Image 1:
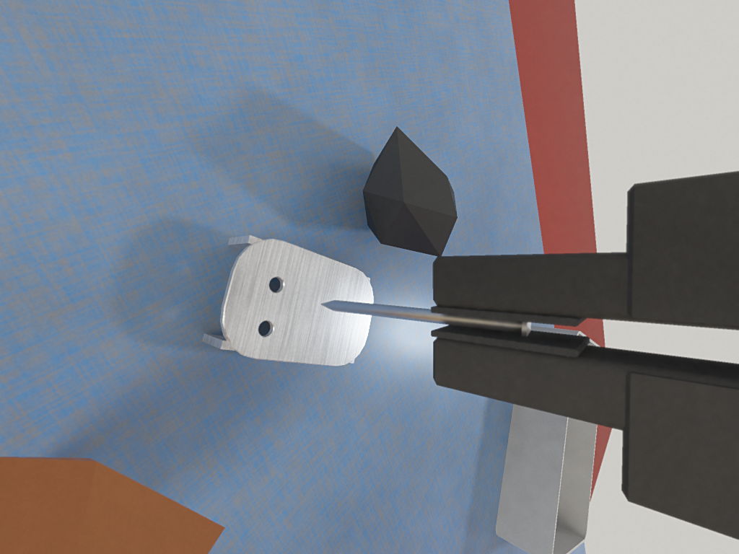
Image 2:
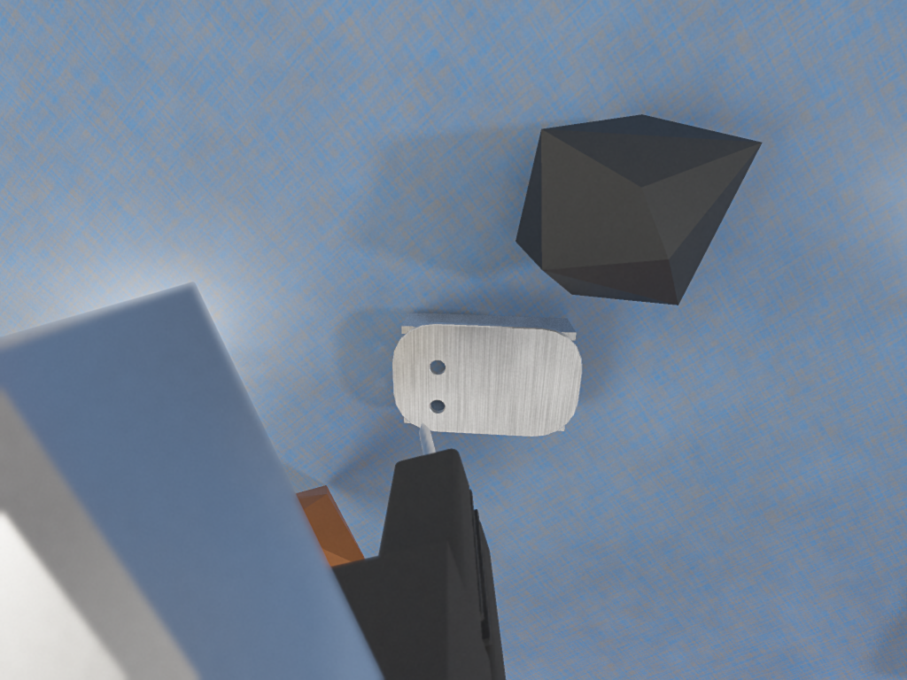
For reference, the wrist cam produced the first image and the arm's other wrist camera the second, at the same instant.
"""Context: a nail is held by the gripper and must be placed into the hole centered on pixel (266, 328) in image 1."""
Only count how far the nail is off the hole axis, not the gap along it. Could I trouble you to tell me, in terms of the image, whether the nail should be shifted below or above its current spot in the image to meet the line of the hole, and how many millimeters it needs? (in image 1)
Below, 11.6 mm

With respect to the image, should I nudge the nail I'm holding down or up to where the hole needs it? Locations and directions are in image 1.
down

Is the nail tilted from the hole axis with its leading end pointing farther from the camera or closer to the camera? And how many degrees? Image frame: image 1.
Closer, 14°

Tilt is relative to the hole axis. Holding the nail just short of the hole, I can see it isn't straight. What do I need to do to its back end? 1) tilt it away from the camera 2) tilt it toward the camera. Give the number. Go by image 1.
2

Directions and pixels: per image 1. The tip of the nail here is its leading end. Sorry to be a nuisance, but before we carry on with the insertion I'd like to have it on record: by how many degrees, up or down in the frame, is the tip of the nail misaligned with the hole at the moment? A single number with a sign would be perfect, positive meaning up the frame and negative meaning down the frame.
-2°

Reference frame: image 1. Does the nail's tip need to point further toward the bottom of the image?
No

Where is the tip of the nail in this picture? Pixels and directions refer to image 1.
[321, 304]

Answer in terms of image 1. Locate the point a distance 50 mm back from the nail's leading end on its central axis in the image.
[487, 321]

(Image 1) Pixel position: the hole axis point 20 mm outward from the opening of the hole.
[296, 336]

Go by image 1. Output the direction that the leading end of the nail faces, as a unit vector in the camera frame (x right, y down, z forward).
[-0.86, -0.04, 0.51]

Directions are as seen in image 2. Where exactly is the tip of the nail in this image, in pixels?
[422, 423]

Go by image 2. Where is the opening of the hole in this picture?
[437, 407]

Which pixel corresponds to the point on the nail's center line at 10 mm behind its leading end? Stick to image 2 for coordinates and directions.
[426, 440]

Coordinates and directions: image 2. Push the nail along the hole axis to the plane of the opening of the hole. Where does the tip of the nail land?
[433, 380]

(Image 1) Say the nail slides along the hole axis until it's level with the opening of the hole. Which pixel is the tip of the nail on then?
[270, 297]

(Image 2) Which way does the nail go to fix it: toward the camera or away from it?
Away from the camera, 11.0 mm.
